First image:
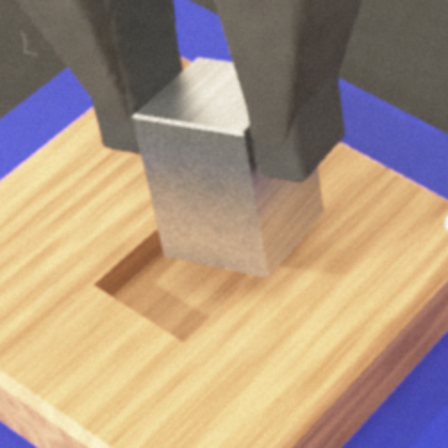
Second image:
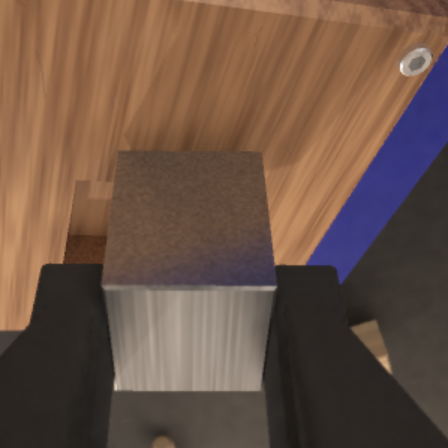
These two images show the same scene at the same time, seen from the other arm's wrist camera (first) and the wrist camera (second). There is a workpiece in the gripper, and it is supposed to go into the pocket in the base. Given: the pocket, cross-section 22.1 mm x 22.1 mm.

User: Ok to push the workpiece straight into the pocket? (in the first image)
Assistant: Not yet. Swing the workpiece's back end 15° toward the camera, pivoting on its leading end. Turn it 13° clockwise, as seen from its back end. Shift the workpiece 13.0 mm left and 2.4 mm toward the camera. Then push it straight in.
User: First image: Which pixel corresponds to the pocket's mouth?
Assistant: (179, 274)
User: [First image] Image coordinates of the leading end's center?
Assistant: (245, 235)
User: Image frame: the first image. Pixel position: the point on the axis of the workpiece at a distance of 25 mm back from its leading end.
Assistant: (223, 114)
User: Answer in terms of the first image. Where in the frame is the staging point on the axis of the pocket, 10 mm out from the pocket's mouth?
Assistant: (171, 238)
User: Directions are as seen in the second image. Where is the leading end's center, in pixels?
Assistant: (189, 206)
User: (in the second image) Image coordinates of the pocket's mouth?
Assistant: (132, 227)
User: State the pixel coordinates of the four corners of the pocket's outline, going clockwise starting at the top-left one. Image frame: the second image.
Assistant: (76, 180), (209, 186), (178, 265), (62, 263)
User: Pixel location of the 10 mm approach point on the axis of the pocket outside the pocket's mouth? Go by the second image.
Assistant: (140, 273)
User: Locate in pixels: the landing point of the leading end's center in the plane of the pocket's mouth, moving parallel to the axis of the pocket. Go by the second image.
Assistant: (184, 184)
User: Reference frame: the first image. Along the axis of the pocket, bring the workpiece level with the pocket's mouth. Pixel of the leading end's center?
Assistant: (248, 253)
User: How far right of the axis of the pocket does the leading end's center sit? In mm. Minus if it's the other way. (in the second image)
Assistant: 10.0
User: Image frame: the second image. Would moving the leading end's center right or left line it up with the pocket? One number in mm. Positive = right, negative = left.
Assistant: -10.0
